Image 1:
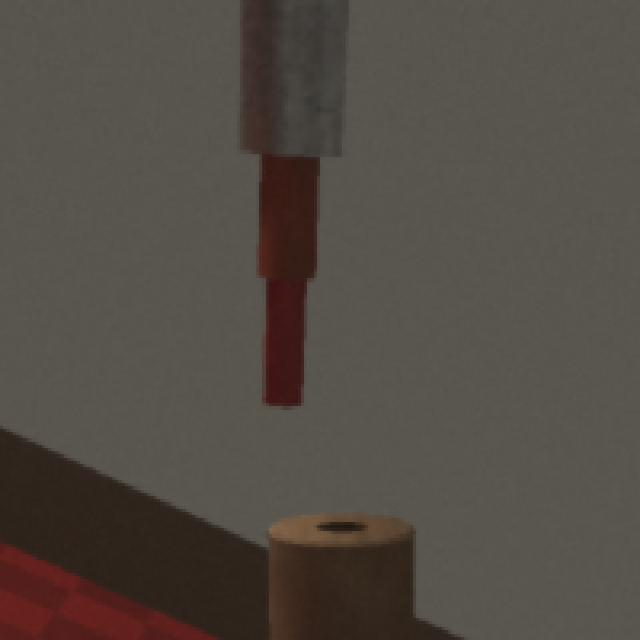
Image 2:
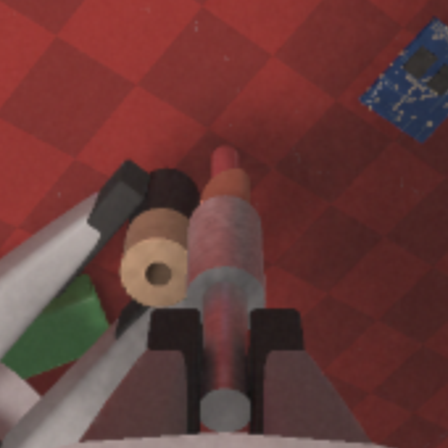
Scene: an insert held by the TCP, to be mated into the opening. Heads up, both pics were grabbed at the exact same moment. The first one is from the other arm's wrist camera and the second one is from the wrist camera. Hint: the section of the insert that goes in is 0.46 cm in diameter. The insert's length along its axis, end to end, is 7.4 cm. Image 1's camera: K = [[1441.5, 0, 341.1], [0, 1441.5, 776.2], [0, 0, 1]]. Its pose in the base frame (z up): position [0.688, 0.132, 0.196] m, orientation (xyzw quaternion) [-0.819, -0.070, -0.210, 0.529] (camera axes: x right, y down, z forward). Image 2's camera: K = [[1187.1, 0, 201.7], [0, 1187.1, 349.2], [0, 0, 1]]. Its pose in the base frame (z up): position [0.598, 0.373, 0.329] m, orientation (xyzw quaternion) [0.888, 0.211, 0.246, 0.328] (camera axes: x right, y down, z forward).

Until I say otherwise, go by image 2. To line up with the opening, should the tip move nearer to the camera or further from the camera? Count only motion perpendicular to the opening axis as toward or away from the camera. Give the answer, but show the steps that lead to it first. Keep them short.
Image 2: tip at (225, 157), opening at (158, 274)
Image 1: tip at (282, 403), opening at (341, 527)
Let g be the gap along the axis, d the offset away from image 2's camera, and s the offset to the right in image 2
s ≈ 10.6 mm
In image 2 it looks -21.4 mm out along the axis: 0.43 g + 0.9 d - 0.05 s = -21.4
In image 1 it looks 14.0 mm out along the axis: 0.98 g - 0.17 d + 0.12 s = 14.0
Solving: g = 8.3 mm, d = -27.1 mm
Final answer: further
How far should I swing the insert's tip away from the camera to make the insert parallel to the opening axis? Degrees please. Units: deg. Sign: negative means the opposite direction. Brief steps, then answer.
If it were straight, the insert would be seen about 20° from end-on
It's seen about 24° from end-on
Its rear end leans 24 - 20 = 4° further from the camera, so its tip points nearer to the camera
Final answer: 4
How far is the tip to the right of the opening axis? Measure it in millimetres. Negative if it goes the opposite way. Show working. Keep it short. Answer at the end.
Tip at (225, 157), opening at (158, 274)
Gap along the axis ≈ 8.4 mm
Pushed straight in, it lands at (225, 141)
Its miss has a component of 57.5 px to the right
Scale that way ≈ 5.41 px/mm
Offset = 57.5 / 5.41 = 10.6 mm
Final answer: 10.6
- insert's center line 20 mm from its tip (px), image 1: (288, 218)
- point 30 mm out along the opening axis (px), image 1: (341, 201)
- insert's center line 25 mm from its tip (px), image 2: (225, 223)
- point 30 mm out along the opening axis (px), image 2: (149, 350)
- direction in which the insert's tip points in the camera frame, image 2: [0.02, -0.55, 0.84]
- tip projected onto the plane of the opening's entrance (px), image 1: (283, 476)
